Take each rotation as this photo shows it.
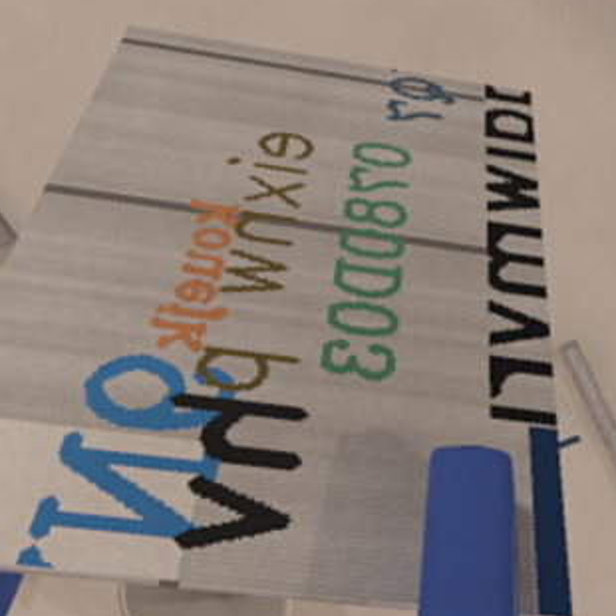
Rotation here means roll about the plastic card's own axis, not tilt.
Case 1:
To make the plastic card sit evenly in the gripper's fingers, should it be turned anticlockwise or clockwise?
anticlockwise
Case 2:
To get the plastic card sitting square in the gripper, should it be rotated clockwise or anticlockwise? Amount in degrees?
anticlockwise, 14.9°
